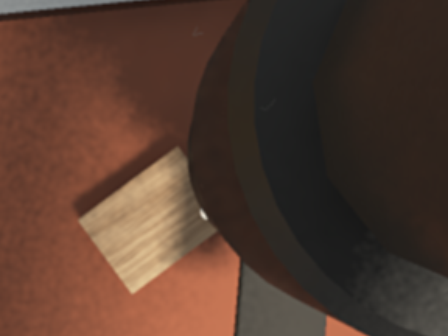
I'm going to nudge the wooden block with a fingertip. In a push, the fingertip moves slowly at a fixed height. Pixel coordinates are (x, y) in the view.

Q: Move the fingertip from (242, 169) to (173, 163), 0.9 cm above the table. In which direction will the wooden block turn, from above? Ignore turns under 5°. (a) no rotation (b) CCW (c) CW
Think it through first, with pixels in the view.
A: In the view, it goes mostly left.
The center of mass is at (153, 219).
The push's line passes above the center of mass.
Pushing left, above the center of mass, turns it counterclockwise.
Answer: b
